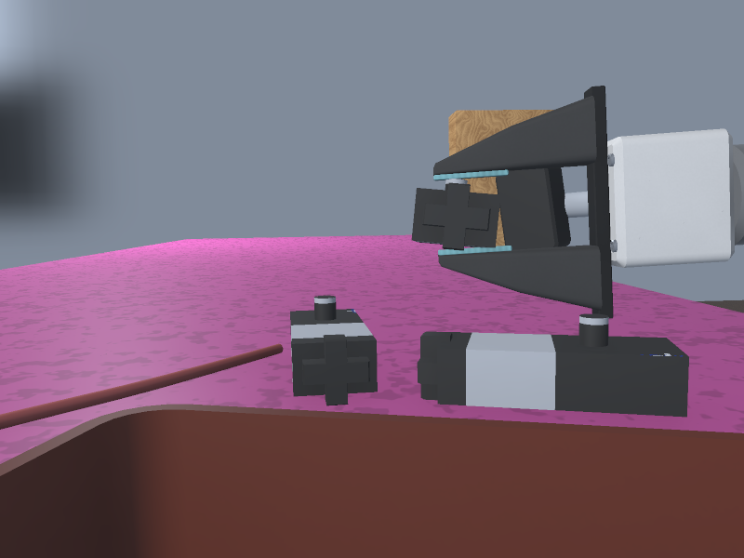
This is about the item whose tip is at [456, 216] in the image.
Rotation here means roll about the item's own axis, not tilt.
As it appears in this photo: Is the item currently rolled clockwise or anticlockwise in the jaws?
clockwise

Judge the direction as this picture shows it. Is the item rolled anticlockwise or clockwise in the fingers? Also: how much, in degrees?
clockwise, 8.9 deg

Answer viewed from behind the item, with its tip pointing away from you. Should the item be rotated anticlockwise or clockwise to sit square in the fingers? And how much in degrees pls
clockwise, 8.9 deg

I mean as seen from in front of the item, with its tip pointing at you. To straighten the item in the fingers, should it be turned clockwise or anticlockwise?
anticlockwise
